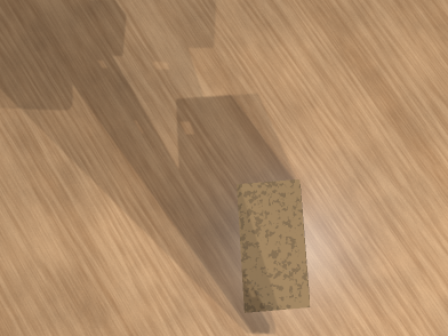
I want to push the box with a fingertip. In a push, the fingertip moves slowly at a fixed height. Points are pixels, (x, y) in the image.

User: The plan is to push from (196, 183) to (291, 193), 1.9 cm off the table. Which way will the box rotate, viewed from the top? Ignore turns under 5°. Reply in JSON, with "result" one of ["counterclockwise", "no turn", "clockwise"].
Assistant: {"result": "clockwise"}
